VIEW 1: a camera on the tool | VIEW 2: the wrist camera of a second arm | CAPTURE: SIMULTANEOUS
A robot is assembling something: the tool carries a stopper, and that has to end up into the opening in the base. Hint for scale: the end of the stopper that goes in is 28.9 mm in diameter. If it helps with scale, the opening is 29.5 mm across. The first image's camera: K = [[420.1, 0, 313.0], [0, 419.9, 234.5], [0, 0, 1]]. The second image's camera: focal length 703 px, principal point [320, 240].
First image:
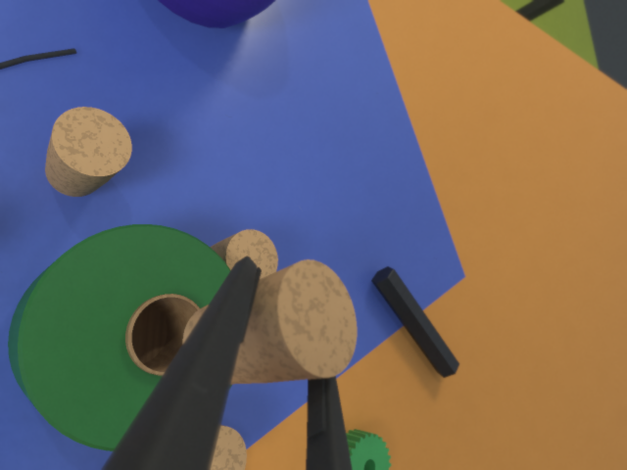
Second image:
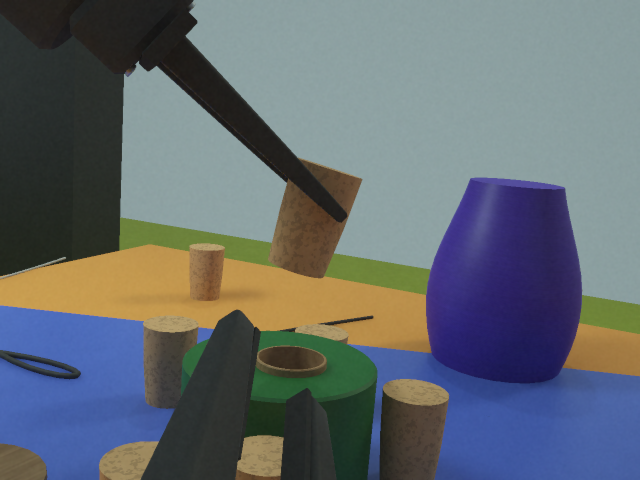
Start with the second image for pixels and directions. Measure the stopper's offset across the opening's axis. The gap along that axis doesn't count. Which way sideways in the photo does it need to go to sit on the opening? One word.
right

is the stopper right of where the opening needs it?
no

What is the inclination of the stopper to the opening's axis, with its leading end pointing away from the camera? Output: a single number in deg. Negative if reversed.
-3

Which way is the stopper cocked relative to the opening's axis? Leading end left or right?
Left

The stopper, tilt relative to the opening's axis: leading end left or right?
Left

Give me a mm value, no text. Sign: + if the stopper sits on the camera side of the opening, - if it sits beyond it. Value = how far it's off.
2.9

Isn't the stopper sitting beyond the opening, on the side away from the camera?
No
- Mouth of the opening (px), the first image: [170, 334]
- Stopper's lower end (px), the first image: [217, 343]
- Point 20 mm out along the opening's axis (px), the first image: [189, 334]
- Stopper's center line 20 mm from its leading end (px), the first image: [257, 332]
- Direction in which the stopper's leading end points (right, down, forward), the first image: [-0.73, 0.31, 0.60]
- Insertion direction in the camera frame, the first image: [-0.62, 0.18, 0.77]
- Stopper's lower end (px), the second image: [295, 267]
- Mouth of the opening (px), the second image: [291, 357]
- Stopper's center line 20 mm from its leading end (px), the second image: [310, 224]
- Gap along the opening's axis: 0.0417 m
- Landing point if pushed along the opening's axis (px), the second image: [289, 359]
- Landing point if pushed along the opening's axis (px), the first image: [171, 341]

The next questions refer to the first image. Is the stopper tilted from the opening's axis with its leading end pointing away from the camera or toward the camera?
Toward

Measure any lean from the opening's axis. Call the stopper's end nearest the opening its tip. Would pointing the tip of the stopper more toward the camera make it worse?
Yes

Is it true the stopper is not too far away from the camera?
No

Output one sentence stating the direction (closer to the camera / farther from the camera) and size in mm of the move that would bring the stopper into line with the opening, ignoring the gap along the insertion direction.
Move it 1.0 mm closer to the camera.
